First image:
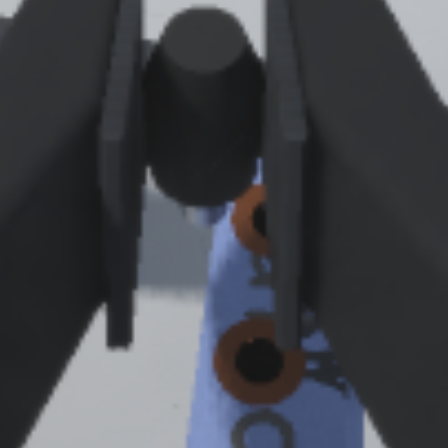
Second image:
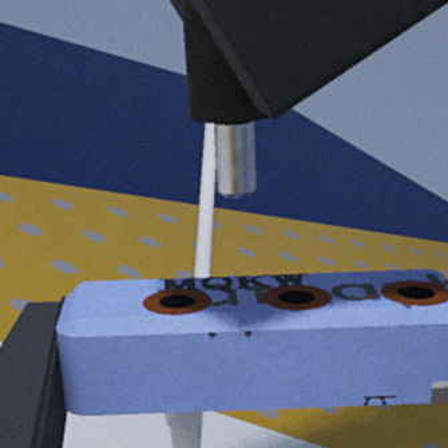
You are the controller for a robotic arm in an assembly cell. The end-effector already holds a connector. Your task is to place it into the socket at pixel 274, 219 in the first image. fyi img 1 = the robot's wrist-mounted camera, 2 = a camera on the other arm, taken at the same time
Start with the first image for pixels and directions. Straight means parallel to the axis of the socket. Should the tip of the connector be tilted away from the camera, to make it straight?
Yes
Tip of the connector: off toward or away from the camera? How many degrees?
Toward, 2°
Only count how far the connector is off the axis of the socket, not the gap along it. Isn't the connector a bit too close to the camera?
Yes
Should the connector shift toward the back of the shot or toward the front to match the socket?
Toward the back
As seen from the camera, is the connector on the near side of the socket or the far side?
near
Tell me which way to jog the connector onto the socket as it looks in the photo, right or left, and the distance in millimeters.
Right, 8.5 millimeters
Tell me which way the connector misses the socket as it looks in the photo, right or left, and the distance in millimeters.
Left, 8.5 millimeters
